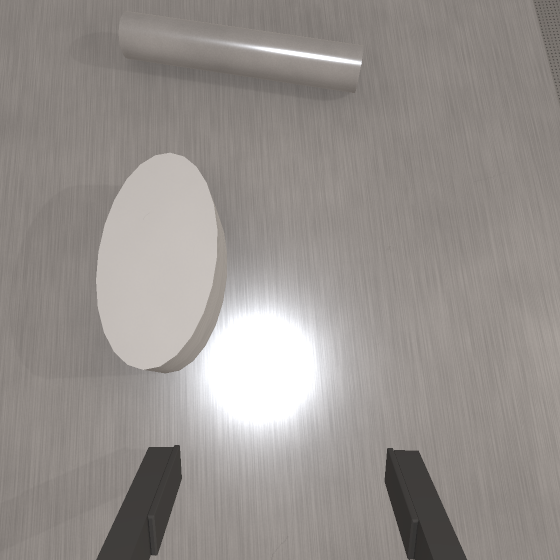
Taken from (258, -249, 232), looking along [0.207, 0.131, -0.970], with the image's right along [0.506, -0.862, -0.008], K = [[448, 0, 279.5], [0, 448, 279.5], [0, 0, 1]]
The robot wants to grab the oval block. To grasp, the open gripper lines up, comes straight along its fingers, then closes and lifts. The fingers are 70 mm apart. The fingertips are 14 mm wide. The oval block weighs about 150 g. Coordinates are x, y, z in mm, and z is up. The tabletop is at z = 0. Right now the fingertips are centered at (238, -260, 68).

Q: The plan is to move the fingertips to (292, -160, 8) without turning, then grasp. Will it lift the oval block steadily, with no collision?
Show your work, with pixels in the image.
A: Open fingertips: (104, 247) and (237, 249)
Their height above the table: 8 mm
Way in: clear.
The fingers overlap it by 37 mm from their tips.
Width at the pads: 54 mm
Once gripped, the pads press on it head-on.
Weight: about 150 g
Center of mass: (167, 265)
The pads can hold that.
Answer: Yes

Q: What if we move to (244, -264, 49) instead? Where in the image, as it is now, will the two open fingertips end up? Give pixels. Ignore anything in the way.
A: (208, 444) and (389, 447)

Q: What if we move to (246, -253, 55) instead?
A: (183, 427) and (369, 430)
